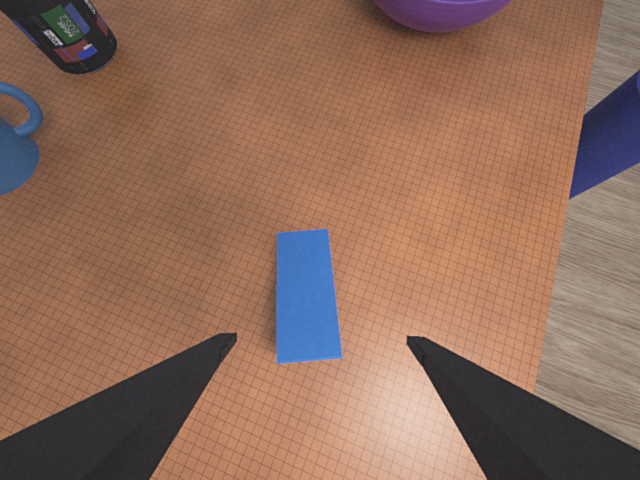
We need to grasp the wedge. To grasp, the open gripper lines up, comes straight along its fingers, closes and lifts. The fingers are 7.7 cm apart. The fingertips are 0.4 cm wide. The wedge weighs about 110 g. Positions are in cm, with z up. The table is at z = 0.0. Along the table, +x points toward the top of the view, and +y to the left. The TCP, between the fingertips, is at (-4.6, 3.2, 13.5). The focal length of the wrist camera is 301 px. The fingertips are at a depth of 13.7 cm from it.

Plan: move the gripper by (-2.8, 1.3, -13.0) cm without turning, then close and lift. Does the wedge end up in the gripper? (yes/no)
no

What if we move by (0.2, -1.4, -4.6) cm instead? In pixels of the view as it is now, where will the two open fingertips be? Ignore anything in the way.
(280, 331) and (408, 333)

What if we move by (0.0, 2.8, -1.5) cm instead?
(189, 335) and (341, 338)
